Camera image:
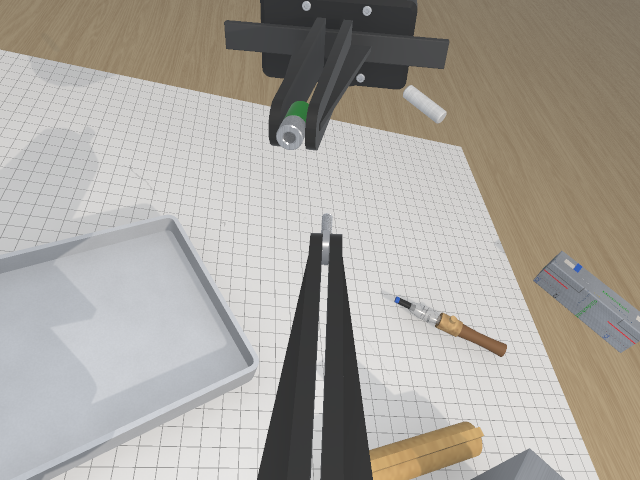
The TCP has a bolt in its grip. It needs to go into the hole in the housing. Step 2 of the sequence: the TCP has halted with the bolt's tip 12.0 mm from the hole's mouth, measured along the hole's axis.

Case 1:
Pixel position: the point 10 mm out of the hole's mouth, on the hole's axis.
(283, 150)
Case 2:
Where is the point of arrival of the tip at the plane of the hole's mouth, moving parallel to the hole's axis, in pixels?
(331, 199)
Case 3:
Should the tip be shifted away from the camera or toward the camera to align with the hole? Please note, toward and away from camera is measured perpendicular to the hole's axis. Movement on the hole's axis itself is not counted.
toward
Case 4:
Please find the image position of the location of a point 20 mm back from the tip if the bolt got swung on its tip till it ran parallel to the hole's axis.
(319, 249)
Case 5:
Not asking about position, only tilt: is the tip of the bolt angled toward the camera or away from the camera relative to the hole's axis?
toward
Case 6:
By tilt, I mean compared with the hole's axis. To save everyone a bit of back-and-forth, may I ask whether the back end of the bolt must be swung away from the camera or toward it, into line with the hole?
Toward
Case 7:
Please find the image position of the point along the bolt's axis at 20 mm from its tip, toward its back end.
(325, 256)
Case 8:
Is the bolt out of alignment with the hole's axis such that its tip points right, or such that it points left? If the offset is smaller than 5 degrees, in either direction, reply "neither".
left
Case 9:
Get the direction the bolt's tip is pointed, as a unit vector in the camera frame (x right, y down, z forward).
[0.04, -0.72, 0.70]
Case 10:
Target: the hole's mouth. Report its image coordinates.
(289, 138)
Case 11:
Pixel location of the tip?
(327, 216)
